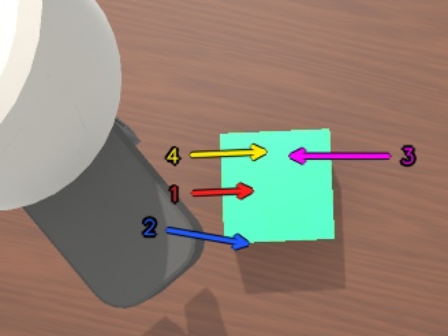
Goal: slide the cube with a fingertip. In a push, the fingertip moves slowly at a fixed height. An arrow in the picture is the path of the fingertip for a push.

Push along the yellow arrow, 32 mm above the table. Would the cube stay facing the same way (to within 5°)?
No
